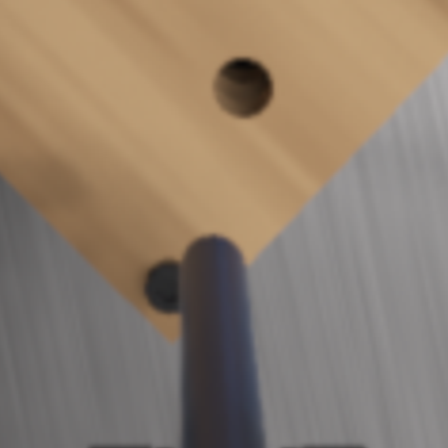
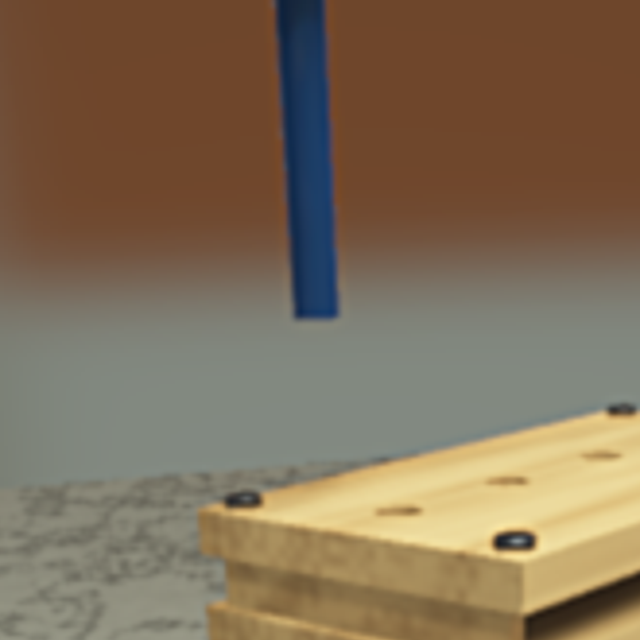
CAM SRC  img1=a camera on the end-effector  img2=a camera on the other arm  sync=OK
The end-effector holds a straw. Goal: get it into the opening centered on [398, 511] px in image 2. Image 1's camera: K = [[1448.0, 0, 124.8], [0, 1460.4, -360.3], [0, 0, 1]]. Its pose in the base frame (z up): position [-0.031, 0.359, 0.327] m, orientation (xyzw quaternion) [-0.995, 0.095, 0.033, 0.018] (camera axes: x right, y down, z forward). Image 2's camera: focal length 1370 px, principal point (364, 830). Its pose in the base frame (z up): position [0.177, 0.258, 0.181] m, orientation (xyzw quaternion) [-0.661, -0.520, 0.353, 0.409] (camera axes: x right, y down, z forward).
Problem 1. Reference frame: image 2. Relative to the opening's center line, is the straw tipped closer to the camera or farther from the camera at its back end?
Closer
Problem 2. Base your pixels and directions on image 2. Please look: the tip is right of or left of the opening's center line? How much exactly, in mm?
11.6 mm left
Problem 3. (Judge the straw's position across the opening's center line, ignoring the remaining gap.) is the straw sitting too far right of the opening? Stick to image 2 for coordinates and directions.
no
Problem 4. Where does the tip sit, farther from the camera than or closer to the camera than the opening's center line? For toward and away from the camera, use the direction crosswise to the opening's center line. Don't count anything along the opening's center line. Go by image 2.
Farther
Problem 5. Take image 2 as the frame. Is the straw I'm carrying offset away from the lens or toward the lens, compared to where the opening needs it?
It's offset away from the lens.
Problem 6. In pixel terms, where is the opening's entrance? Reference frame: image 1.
(243, 87)
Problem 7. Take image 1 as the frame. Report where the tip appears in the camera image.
(213, 267)
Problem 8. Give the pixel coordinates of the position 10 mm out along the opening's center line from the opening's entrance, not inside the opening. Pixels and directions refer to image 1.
(244, 110)
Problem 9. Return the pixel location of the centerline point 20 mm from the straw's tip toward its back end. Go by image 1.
(218, 351)
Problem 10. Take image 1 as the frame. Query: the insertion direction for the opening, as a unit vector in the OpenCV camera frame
[0.07, 0.03, 1.00]
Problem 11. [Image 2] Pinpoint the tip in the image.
(316, 318)
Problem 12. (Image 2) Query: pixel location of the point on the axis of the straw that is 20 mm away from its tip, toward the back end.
(308, 174)
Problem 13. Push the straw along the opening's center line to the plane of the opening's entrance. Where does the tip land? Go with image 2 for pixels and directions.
(326, 510)
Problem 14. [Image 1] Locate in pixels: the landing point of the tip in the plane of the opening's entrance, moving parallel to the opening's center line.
(215, 177)
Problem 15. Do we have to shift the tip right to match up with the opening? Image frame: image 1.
Yes
